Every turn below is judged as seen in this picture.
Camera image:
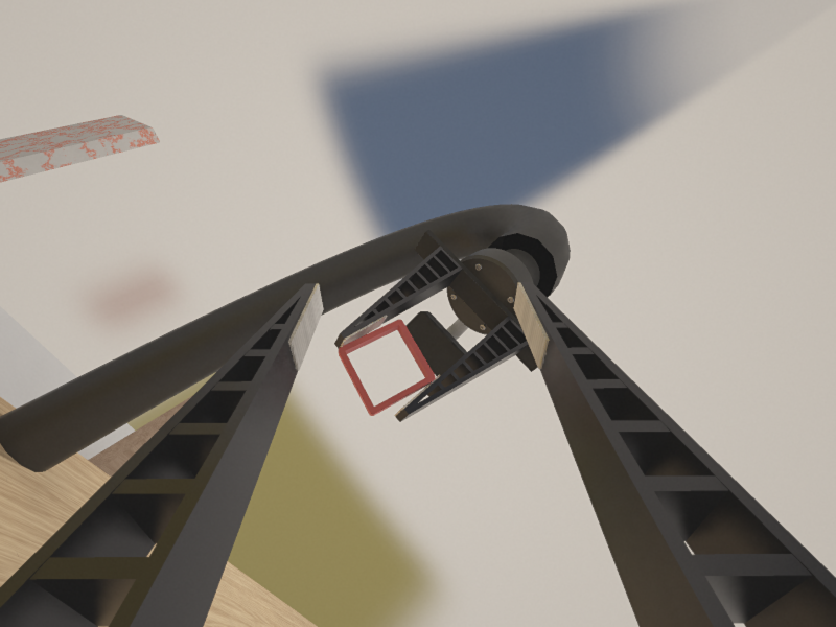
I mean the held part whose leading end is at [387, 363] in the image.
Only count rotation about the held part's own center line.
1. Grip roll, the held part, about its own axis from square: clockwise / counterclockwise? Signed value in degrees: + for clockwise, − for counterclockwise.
12
